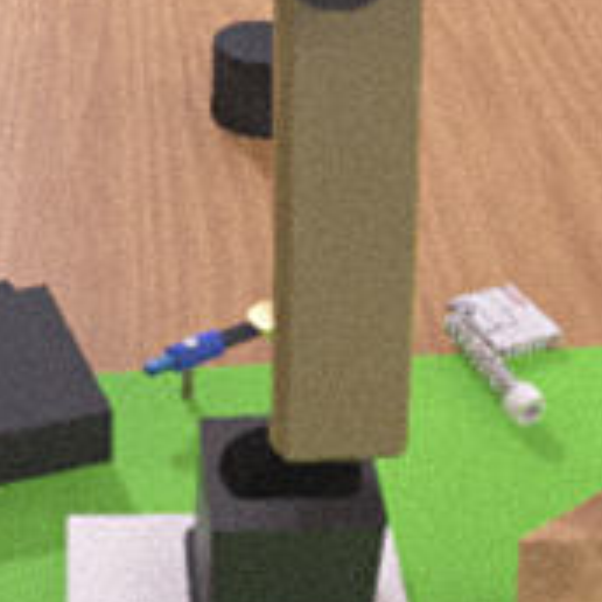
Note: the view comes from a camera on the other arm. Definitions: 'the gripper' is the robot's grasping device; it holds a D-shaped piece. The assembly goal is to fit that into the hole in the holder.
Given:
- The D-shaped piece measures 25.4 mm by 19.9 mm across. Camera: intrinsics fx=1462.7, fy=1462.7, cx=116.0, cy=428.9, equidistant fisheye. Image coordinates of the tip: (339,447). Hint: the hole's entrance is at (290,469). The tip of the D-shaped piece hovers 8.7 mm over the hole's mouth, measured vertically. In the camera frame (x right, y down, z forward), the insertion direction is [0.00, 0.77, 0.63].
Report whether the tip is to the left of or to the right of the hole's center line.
Right

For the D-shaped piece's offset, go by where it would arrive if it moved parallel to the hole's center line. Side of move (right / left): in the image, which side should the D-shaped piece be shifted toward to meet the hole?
Left

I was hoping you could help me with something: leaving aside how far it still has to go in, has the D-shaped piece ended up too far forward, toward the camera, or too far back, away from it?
forward

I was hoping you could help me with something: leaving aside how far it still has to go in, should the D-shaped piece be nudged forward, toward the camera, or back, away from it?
back

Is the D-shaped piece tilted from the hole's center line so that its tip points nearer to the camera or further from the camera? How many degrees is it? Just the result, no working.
Nearer, 17 deg

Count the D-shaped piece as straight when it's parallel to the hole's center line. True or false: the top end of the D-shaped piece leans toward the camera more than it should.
False

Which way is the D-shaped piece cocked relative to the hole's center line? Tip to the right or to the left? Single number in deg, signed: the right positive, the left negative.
4

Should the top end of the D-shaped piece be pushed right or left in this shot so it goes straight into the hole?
Right.

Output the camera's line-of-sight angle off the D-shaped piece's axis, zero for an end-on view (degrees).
67 deg

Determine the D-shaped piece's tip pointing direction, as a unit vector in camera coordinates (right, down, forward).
[0.03, 0.93, 0.38]

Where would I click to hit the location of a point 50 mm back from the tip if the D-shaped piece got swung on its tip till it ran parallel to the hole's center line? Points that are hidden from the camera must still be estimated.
(365,210)

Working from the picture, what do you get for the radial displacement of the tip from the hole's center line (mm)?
8.8 mm
